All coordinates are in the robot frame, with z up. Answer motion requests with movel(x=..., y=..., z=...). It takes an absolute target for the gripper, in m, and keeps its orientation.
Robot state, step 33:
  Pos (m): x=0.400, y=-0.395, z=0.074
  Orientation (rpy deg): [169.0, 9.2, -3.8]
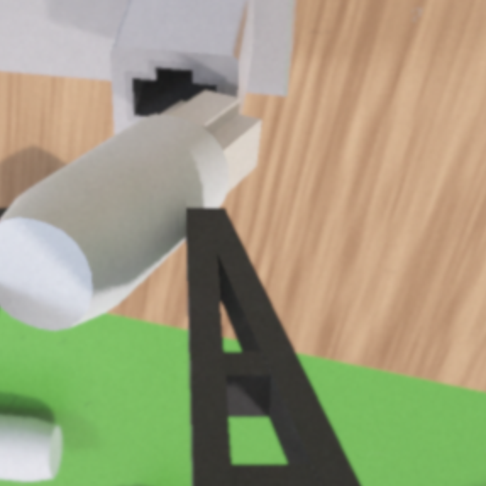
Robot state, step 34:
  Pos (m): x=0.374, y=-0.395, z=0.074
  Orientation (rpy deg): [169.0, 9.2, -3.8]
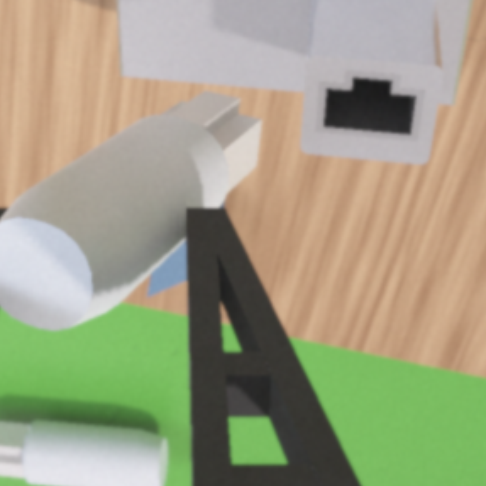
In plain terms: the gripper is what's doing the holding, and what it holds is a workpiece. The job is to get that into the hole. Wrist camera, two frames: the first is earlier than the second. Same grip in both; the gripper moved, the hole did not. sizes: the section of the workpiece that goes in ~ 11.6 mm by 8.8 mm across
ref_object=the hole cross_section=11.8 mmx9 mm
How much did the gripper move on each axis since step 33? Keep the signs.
x=-0.026, y=0.000, z=0.000

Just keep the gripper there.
movel(x=0.374, y=-0.395, z=0.074)
